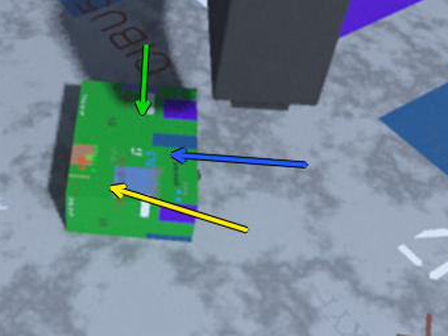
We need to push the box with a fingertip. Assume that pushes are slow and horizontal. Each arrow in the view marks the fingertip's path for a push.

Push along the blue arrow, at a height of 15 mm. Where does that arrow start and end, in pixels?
From [305, 164] to [173, 154]

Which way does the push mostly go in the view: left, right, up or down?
left

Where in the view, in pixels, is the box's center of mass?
[134, 157]

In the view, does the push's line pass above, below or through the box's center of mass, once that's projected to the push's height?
Through it

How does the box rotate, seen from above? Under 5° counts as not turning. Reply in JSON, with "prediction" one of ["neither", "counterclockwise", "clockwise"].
{"prediction": "neither"}
